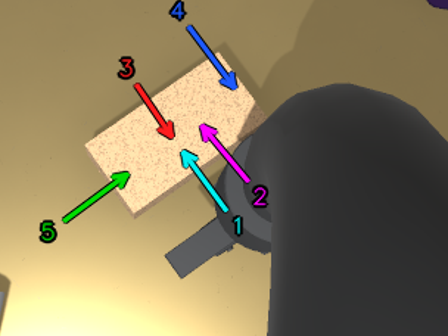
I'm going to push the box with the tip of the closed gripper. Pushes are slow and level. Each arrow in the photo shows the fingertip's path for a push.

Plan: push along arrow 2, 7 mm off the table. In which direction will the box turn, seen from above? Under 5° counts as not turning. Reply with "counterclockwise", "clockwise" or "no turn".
counterclockwise
